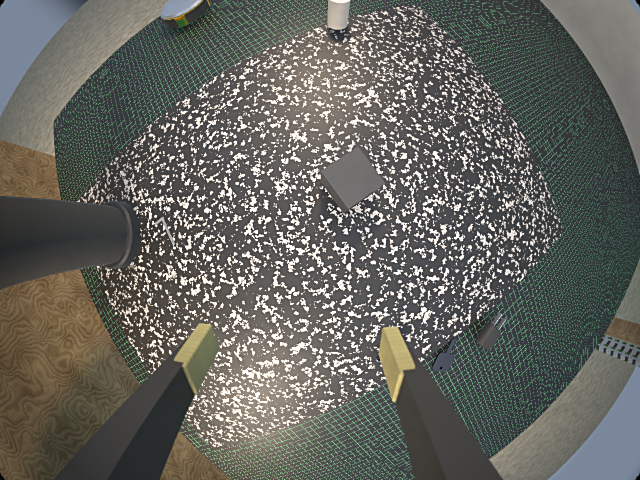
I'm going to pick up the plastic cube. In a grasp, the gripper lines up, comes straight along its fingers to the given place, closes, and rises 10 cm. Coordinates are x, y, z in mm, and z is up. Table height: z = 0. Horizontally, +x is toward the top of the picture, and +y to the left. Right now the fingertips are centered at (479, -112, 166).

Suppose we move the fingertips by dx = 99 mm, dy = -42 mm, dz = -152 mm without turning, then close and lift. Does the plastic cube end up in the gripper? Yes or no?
Yes

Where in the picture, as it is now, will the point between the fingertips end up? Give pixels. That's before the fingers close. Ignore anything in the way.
(351, 181)

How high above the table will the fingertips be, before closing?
14 mm

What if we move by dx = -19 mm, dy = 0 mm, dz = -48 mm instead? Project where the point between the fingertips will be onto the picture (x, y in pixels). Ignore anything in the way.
(303, 339)

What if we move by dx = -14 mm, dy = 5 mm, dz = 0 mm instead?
(283, 372)

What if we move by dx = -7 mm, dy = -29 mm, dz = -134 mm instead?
(340, 290)

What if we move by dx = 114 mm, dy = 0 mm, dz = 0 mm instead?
(297, 73)
